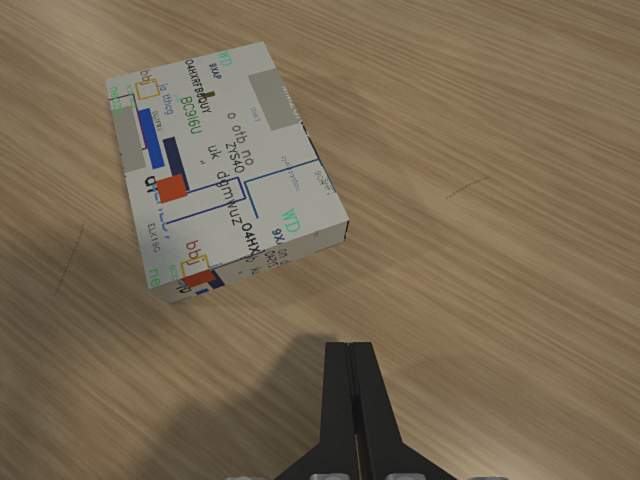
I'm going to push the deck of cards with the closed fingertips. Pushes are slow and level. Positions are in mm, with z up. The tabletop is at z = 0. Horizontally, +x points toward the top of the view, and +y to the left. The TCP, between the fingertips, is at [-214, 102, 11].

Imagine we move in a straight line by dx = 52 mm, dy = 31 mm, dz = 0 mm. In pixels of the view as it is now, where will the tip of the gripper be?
[249, 197]

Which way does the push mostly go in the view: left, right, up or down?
up

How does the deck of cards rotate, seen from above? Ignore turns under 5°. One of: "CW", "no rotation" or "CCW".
no rotation
